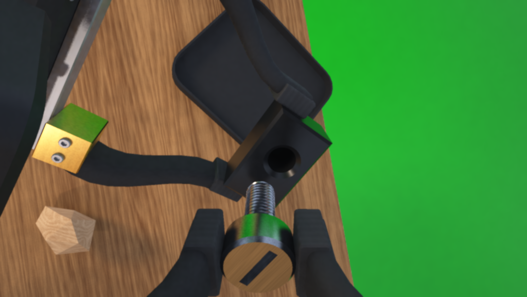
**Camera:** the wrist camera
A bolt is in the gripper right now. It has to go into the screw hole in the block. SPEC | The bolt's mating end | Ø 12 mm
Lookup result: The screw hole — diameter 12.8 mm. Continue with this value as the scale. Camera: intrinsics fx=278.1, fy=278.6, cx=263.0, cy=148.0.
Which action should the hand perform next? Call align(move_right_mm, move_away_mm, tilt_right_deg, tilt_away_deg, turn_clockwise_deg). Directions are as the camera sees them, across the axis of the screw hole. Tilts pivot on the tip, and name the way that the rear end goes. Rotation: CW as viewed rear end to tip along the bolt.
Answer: align(10.6, -8.7, 2, 0, 0)

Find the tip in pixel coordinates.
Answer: [260, 192]

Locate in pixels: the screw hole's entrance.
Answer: [282, 162]

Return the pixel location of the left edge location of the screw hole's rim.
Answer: [267, 163]

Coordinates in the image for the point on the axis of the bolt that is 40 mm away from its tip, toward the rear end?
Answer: [257, 267]

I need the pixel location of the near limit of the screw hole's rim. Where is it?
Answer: [281, 149]

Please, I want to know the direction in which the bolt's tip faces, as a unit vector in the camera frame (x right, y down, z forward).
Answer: [0.01, -0.42, 0.91]

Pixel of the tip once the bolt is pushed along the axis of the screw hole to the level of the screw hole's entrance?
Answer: [260, 181]

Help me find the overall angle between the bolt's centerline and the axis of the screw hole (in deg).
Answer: 2 degrees
